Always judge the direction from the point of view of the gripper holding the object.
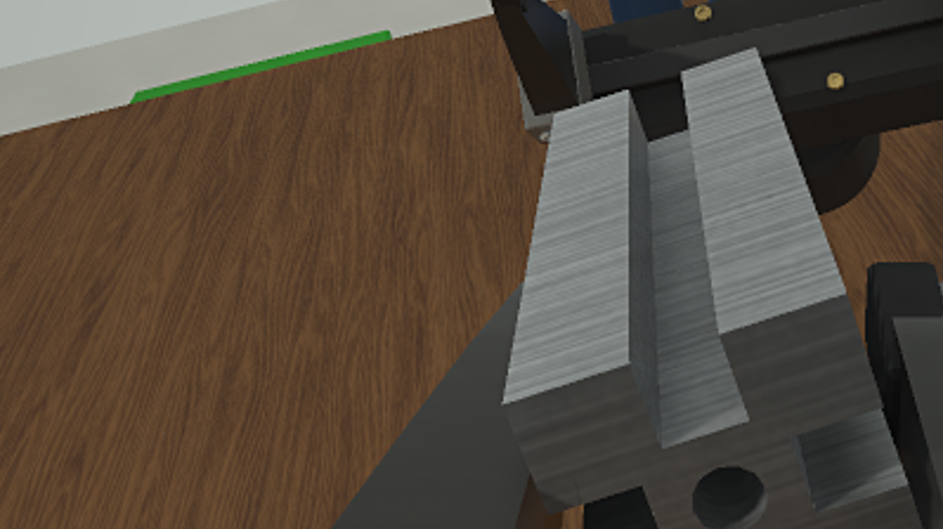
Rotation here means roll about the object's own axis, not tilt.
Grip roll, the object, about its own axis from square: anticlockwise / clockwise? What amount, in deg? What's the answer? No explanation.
18 degrees anticlockwise
